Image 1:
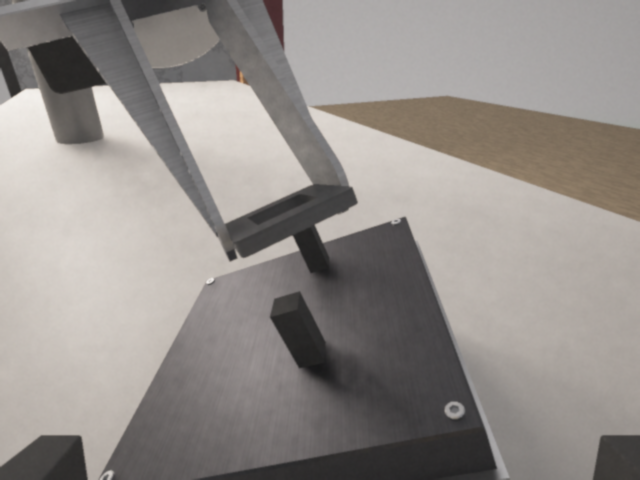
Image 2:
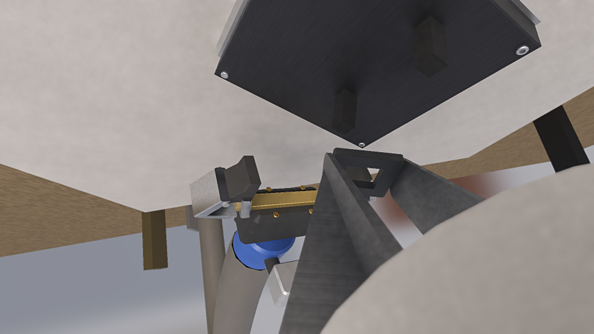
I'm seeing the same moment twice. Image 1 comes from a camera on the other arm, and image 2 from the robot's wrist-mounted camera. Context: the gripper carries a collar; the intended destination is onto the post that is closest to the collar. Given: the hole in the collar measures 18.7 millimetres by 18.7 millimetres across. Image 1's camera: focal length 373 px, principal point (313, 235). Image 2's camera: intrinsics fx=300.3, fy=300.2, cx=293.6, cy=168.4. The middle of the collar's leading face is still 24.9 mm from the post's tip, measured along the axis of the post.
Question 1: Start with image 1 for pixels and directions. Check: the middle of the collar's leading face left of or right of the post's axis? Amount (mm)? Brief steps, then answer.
Leading end at (286, 222), post at (285, 303)
Gap along the axis ≈ 24.9 mm
Pushed straight on, it lands at (317, 286)
Its miss has a component of 36.6 px right
Scale that way ≈ 3.08 px/mm
Offset = 36.6 / 3.08 = 11.9 mm
Answer: right, 11.9 mm
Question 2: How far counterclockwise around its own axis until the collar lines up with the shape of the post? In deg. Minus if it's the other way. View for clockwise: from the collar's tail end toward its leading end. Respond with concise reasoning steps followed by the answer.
Across its leading end, its midline runs from (233, 247) to (336, 199)
Matched to the post, that would run from (236, 240) to (340, 203)
So it's rolled about 28° counterclockwise
Answer: -28
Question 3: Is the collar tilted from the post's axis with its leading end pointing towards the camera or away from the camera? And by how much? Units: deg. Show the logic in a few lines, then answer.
Leading end at (286, 222)
10 mm back along its center line: (273, 191)
If it were straight, that would be at (272, 193)
The difference has a component of 1.5 px away from the camera
At about 0.98 px/mm, that's 1.5 / 0.98 = 1.5 mm
Its tail end leans asin(1.5 / 10) = 9° that way, so its leading end points towards the camera
Answer: towards, 9 degrees
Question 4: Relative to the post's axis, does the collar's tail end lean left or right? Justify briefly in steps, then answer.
Leading end at (286, 222)
10 mm back along its center line: (273, 191)
If it were straight, that would be at (272, 193)
The difference has a component of 1.8 px right
At about 3.44 px/mm, that's 1.8 / 3.44 = 0.5 mm
Its tail end leans asin(0.5 / 10) = 3° that way, so its leading end points left
Answer: right
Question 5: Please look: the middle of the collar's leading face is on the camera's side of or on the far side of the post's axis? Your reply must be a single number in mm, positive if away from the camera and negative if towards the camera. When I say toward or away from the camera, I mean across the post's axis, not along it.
0.1
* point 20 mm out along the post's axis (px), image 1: (258, 253)
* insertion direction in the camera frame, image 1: [0.37, 0.83, 0.42]
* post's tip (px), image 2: (343, 128)
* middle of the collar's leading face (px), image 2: (360, 170)
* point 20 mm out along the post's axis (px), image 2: (340, 158)
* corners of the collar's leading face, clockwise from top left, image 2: (334, 146), (404, 154), (382, 190), (323, 184)
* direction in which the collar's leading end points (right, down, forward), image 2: [0.08, -0.81, 0.58]
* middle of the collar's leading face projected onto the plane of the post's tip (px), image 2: (362, 132)
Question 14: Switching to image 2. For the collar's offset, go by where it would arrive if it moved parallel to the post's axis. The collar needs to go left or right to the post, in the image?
Left
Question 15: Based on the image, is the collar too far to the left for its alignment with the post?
No
